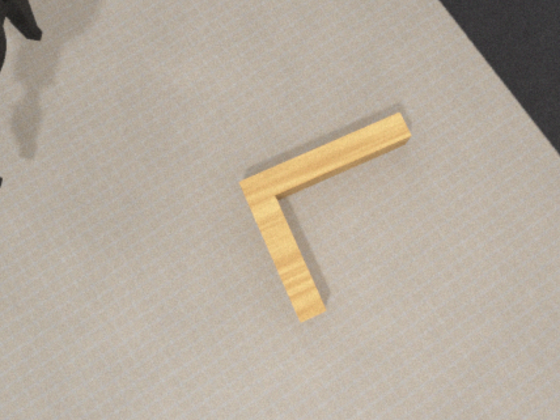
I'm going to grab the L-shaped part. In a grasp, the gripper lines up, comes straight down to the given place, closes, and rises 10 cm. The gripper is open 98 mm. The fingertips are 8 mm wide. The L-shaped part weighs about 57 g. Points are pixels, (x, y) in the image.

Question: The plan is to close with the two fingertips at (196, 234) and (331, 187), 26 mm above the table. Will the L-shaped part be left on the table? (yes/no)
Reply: yes
